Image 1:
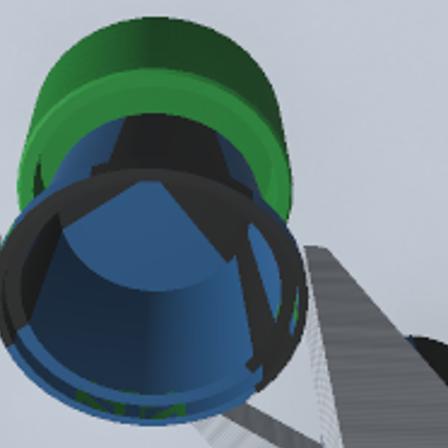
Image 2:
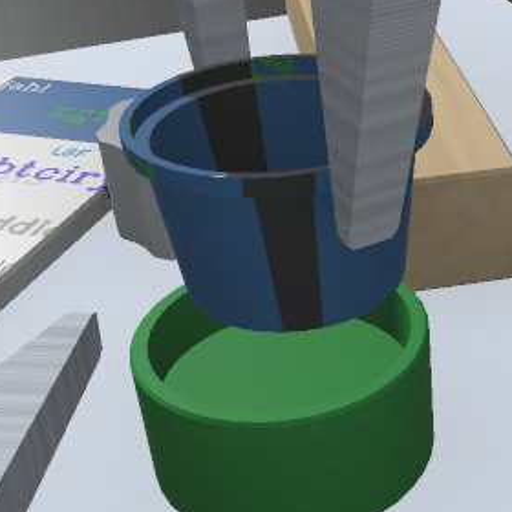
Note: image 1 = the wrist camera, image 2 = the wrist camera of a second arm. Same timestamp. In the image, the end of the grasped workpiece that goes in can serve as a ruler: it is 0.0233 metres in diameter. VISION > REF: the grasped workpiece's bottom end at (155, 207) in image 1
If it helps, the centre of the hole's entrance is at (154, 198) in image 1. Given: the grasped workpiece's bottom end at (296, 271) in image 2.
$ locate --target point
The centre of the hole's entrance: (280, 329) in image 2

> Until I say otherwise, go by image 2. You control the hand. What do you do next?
Shift the grasped workpiece 2.5 mm left. Then guide it straight in.
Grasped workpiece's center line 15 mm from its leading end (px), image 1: (150, 285)
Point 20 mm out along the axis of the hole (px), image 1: (151, 298)
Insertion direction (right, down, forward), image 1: [0.01, -0.53, 0.85]
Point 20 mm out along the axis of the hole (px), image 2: (258, 165)
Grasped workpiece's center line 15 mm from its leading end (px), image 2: (281, 143)
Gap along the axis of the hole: 6.6 mm
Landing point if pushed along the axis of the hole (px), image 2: (302, 321)
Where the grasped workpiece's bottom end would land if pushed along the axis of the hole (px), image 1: (156, 178)
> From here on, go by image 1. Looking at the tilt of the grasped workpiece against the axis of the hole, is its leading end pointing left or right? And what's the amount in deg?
Right, 1°
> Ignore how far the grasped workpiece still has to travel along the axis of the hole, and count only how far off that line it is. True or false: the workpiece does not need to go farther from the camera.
False
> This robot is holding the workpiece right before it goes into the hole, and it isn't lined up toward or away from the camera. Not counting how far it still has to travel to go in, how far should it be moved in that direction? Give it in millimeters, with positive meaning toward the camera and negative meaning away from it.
-2.6 mm
